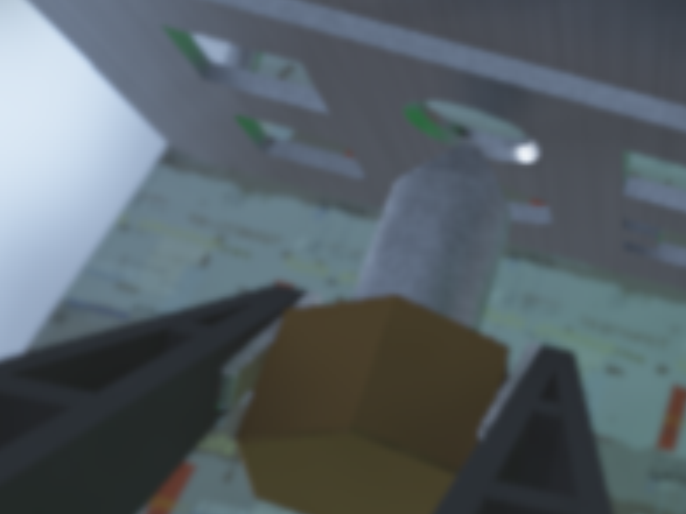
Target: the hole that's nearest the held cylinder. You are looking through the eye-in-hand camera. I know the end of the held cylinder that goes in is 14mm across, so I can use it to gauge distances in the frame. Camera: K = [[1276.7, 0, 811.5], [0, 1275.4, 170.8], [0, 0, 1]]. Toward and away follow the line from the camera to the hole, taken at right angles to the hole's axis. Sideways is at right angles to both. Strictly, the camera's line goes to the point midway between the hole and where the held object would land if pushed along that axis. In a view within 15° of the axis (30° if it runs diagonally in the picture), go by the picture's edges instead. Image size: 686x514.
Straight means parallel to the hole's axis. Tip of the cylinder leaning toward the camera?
No
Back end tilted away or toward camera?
toward
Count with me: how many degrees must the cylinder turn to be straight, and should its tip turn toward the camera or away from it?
21 degrees, toward the camera.
